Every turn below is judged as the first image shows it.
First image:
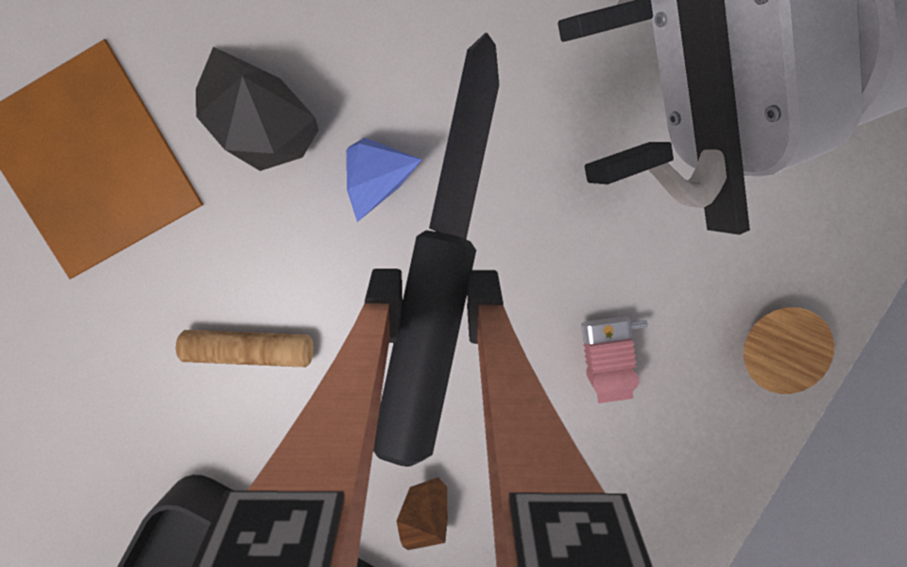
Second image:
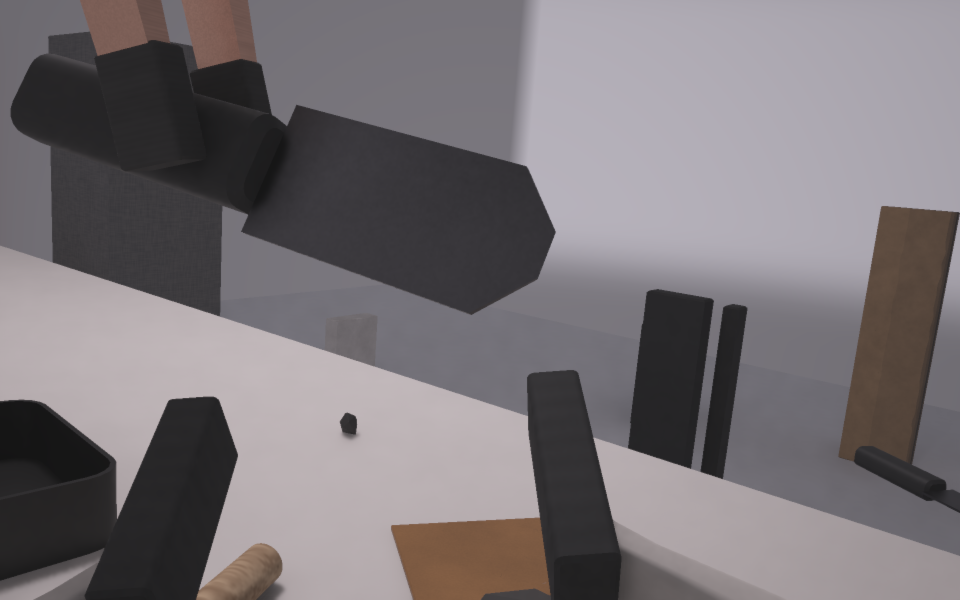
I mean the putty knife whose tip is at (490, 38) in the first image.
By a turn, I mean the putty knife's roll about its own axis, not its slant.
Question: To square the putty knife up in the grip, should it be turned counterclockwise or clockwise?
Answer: Clockwise

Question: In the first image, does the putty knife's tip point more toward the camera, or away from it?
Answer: Away

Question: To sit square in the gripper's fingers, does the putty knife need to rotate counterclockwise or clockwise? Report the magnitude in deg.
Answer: Clockwise, 22°
